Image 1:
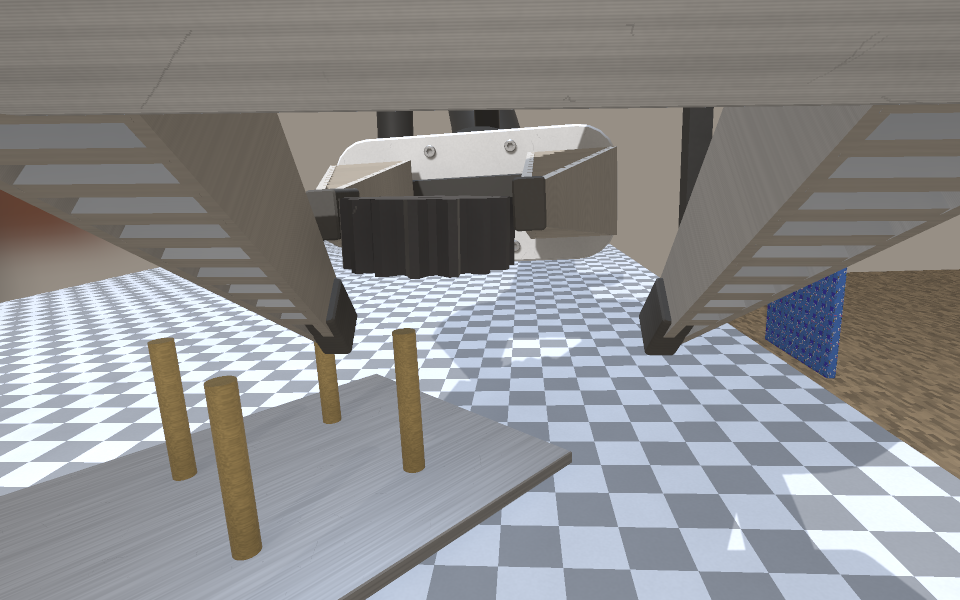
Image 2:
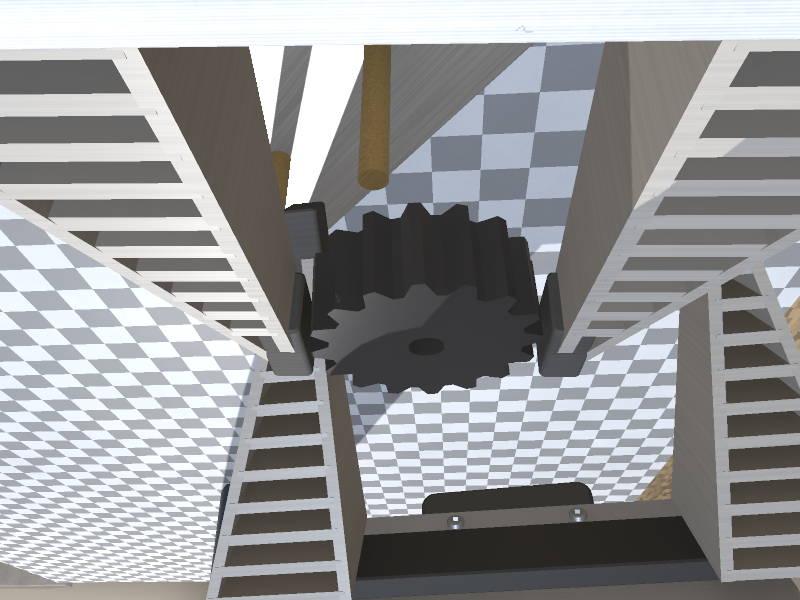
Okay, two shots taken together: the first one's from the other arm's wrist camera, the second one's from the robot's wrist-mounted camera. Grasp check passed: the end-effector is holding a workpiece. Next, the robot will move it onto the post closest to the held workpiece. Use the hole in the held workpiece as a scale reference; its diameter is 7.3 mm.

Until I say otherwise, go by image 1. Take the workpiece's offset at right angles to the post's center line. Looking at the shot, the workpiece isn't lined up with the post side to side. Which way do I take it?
Left
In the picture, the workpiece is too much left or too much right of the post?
Too much right
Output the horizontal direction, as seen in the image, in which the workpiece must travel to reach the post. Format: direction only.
left
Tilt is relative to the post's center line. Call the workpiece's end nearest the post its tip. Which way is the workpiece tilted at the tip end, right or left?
Left
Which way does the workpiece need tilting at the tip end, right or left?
Right
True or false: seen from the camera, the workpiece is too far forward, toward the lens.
True
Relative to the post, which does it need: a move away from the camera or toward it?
away
